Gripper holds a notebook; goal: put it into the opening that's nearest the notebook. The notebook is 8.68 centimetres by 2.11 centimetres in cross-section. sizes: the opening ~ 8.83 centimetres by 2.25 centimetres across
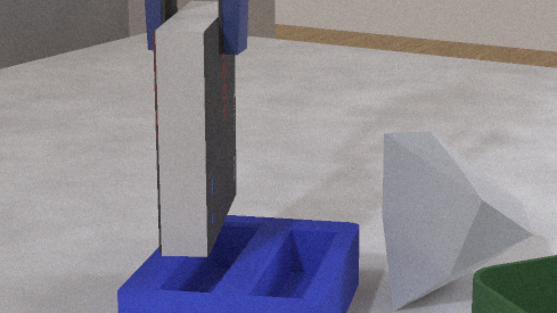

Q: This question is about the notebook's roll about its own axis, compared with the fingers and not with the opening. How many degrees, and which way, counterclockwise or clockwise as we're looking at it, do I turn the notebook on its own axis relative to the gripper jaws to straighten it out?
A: 7 degrees clockwise

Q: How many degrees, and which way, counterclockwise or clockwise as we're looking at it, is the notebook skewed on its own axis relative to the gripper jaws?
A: 7 degrees counterclockwise

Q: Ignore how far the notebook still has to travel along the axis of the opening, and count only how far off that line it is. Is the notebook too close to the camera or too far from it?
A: Too far

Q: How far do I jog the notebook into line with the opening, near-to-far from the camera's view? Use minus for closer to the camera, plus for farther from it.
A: -9.9 mm

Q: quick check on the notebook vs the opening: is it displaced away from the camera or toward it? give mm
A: away from the camera, 9.9 mm

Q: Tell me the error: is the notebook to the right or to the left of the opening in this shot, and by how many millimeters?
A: To the left, 4.6 millimeters

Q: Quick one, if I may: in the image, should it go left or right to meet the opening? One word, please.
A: right

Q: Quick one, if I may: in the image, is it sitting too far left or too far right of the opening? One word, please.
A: left

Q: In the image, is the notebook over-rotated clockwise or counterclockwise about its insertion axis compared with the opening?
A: counterclockwise
